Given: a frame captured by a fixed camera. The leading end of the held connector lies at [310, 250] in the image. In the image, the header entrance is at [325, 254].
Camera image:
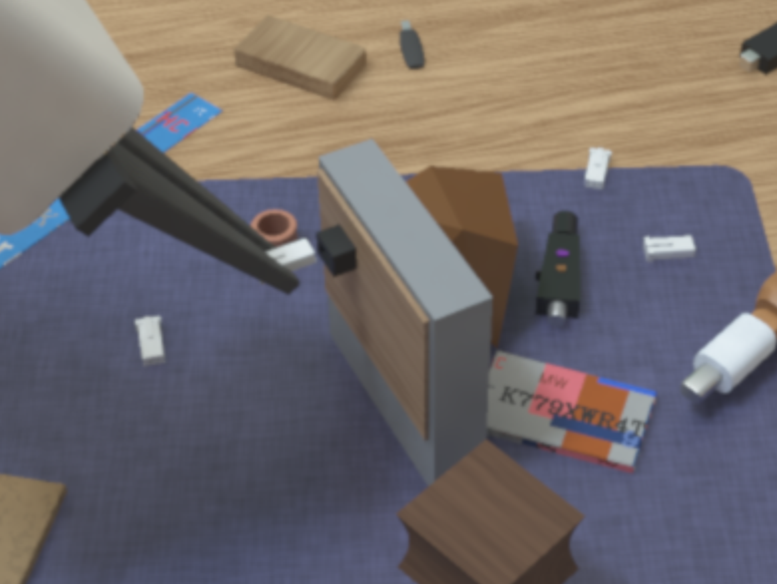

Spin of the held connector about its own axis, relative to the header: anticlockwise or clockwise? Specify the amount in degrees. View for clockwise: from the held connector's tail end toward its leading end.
Unclear from this view: probably between 9.0° clockwise and 30.0° anticlockwise. I'd look again from closer, or from another side.
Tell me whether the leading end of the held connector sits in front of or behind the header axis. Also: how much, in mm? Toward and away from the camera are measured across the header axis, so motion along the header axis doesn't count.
Unclear from this view: somewhere between 22 mm in front and 11 mm in front. I'd look again from closer, or from another side.
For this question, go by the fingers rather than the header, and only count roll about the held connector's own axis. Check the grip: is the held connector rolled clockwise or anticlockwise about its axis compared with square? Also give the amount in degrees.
Can't tell exactly from this view: somewhere between 19.0° clockwise and 21.0° anticlockwise. I'd look again from closer, or from another side.
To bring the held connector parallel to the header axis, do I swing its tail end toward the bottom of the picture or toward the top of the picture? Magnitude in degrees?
0.5° down
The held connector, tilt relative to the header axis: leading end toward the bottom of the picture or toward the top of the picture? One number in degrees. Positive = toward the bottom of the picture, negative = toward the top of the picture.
0.5
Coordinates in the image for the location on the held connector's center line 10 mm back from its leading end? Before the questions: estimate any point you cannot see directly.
[283, 260]
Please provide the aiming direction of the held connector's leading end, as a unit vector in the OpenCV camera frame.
[0.88, -0.32, 0.35]
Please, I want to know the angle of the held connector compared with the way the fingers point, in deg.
57.2
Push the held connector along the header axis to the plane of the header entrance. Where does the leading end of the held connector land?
[333, 242]
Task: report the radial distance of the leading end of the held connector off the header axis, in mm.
16
